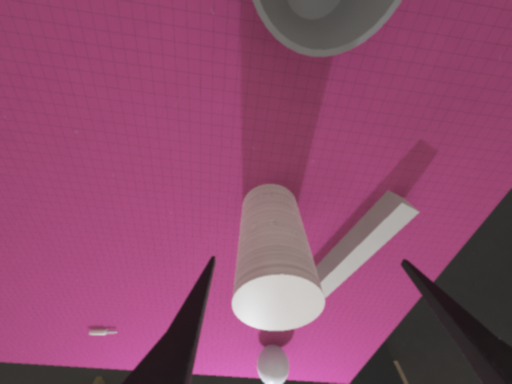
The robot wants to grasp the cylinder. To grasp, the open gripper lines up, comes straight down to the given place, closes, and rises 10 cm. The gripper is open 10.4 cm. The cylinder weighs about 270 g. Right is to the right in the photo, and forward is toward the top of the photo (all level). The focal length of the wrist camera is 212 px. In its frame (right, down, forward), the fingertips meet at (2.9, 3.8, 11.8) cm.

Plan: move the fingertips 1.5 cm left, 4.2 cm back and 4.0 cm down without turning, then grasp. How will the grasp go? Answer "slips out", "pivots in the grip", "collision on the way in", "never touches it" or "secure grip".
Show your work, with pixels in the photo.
Open fingertips: (210, 256) and (337, 258)
Their height above the table: 6.8 cm
Way in: clear.
The fingers overlap it by 4.3 cm from their tips.
Width at the pads: 5.8 cm
Once gripped, the pads press on it head-on.
Weight: about 270 g
Center of mass: (272, 243), 0.3 cm horizontally from the middle of where it's gripped
The pads can hold that.
Answer: secure grip

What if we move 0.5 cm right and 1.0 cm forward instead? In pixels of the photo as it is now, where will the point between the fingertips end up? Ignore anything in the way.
(319, 247)

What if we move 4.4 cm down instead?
(296, 213)

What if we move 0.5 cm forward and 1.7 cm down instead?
(303, 232)

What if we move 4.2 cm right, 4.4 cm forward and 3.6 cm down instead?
(375, 161)

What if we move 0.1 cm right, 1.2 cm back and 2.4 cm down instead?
(299, 244)

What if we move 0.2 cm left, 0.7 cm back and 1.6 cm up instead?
(309, 294)

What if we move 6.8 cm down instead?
(291, 197)

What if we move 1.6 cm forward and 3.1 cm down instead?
(301, 205)
